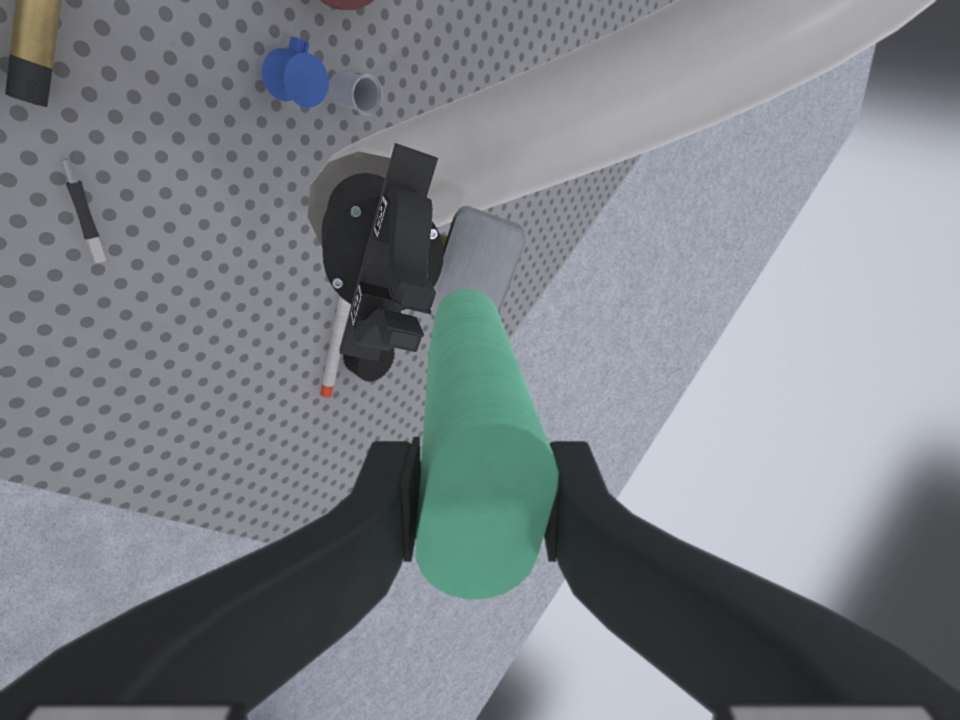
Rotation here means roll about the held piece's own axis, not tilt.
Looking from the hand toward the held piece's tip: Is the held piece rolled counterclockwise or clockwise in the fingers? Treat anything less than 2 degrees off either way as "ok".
Clockwise
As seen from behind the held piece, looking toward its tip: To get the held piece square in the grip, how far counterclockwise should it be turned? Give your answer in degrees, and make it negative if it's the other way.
+11
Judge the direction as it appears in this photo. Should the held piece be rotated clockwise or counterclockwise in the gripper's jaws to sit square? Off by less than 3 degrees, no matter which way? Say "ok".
Counterclockwise
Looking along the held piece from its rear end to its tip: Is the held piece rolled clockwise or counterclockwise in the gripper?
Clockwise
